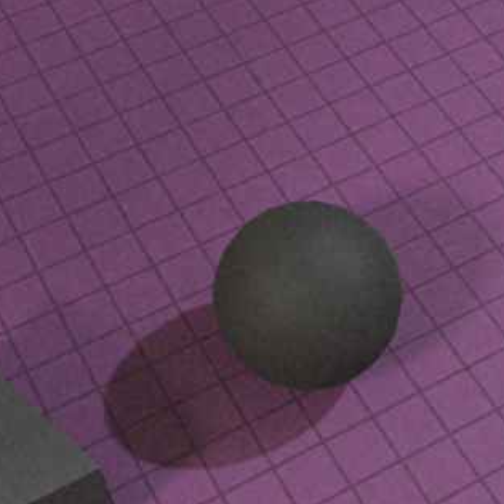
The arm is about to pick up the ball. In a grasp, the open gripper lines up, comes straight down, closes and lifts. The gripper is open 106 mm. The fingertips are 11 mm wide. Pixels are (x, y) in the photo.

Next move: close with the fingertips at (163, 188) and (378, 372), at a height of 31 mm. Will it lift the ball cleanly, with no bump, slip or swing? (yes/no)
yes
